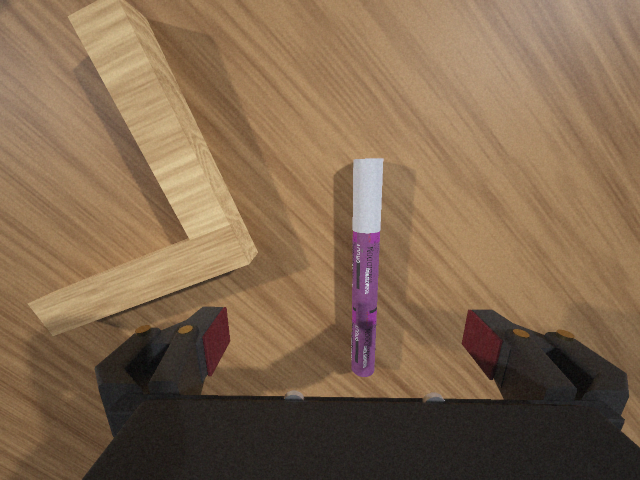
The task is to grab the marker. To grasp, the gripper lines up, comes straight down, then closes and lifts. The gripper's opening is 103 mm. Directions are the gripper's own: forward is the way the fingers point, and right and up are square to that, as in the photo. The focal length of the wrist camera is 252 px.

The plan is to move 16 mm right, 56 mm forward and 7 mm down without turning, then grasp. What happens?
It's held firmly, and lifts cleanly.
